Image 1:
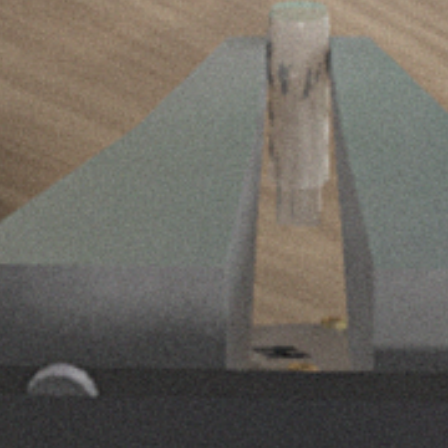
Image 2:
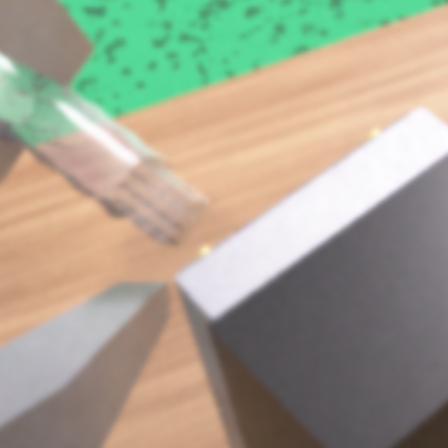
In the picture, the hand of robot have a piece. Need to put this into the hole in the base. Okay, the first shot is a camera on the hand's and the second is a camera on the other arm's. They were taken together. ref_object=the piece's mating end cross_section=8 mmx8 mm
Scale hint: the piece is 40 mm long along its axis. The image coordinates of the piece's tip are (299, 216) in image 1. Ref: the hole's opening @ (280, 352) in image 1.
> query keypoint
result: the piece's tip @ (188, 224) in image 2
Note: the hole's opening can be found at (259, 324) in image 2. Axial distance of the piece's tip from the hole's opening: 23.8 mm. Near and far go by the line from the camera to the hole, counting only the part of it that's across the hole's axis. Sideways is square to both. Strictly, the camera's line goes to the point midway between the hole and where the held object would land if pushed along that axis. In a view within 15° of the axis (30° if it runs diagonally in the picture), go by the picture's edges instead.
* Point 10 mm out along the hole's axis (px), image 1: (284, 295)
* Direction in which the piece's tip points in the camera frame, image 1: [0.02, 0.97, 0.23]
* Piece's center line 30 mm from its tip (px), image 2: (36, 109)
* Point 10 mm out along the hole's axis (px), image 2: (215, 280)
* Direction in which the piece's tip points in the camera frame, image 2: [0.80, 0.57, -0.19]
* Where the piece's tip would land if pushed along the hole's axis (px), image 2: (288, 322)
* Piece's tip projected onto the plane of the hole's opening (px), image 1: (291, 346)
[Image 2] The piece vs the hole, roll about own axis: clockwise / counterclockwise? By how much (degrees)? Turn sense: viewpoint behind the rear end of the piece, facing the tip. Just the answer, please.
Clockwise, 32 deg
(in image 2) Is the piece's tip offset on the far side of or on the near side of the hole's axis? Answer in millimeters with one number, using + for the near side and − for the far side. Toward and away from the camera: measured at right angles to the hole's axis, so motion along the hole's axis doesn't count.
-4.8
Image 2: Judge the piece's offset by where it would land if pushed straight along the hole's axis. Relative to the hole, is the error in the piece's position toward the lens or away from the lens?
Away from the lens
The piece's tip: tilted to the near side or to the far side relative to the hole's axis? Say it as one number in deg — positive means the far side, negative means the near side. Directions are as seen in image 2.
+20
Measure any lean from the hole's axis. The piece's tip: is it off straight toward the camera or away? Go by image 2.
Away, by 20°.
